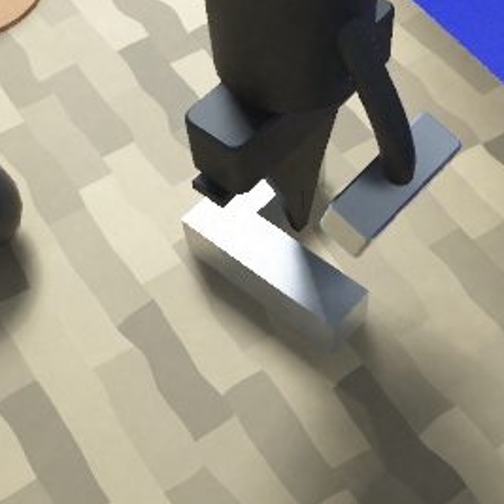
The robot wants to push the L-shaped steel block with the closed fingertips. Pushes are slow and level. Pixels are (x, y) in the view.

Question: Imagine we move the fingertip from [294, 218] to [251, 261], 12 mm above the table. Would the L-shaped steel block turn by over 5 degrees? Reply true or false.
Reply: false
